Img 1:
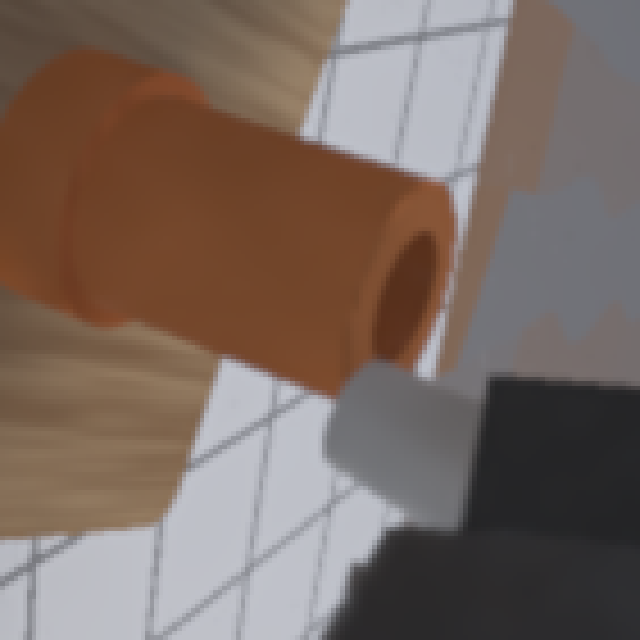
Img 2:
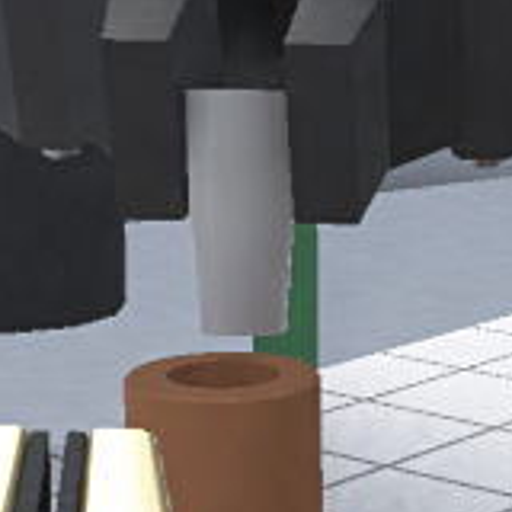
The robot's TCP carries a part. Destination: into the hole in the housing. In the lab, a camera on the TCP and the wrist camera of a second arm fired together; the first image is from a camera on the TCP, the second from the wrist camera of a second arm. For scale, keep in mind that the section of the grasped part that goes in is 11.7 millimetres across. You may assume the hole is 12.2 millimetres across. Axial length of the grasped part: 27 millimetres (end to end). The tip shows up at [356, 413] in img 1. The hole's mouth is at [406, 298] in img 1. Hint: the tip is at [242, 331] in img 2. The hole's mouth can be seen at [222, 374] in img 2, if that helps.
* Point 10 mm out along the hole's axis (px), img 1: [512, 335]
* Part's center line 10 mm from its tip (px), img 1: [461, 467]
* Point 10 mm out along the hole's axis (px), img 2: [220, 283]
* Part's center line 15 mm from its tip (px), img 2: [241, 199]
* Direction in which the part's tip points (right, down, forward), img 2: [-0.02, 0.99, 0.15]
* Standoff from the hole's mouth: 2 mm
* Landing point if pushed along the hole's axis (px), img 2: [243, 347]
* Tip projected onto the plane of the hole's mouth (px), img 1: [337, 405]
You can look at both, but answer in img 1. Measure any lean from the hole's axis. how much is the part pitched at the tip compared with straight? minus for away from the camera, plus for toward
-3.2°
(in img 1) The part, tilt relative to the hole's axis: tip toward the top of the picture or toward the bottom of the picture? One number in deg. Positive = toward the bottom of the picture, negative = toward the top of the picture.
-6.0
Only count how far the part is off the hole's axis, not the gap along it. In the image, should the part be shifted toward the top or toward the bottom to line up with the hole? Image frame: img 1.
Toward the top
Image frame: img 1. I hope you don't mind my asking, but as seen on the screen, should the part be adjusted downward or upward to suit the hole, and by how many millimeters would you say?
Upward, 10 mm
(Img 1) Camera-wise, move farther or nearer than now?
Farther
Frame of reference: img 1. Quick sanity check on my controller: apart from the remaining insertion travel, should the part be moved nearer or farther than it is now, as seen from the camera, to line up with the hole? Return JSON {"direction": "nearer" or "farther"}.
{"direction": "farther"}
